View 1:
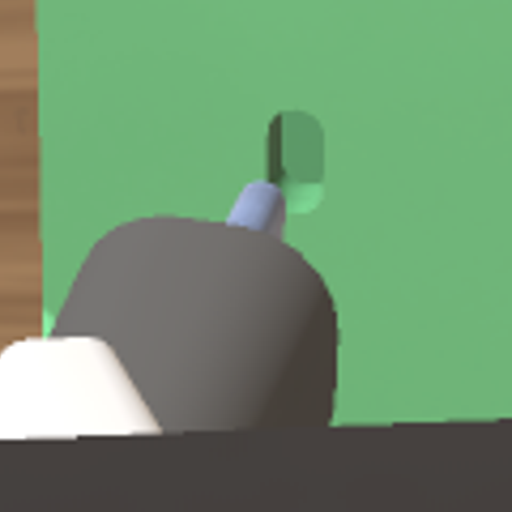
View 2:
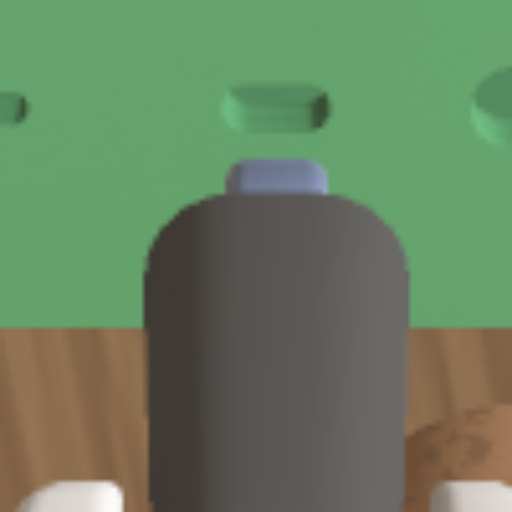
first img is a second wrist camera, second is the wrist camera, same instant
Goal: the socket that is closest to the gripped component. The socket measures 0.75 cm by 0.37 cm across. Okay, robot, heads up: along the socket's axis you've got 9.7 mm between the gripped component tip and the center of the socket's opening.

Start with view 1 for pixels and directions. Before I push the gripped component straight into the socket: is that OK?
Yes. It's lined up and straight, so guide it straight in.
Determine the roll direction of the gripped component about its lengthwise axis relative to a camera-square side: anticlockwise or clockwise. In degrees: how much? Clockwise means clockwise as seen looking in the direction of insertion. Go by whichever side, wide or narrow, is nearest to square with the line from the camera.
21° anticlockwise
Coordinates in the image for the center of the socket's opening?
(295, 162)
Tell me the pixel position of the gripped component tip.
(263, 227)
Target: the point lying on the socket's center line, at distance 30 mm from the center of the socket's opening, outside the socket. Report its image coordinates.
(179, 397)
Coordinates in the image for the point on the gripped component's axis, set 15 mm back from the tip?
(203, 348)
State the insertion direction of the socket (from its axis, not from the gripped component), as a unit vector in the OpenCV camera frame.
[0.37, -0.38, 0.84]
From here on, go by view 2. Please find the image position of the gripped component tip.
(276, 177)
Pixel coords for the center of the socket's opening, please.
(276, 108)
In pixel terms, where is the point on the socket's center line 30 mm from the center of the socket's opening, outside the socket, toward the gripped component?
(276, 353)
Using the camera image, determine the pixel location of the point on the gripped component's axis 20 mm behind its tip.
(276, 350)
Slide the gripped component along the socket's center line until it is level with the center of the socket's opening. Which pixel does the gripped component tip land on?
(276, 108)
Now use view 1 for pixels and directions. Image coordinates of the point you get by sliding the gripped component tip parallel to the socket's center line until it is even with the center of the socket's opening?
(295, 162)
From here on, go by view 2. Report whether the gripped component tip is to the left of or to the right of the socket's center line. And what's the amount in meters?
0.000 m
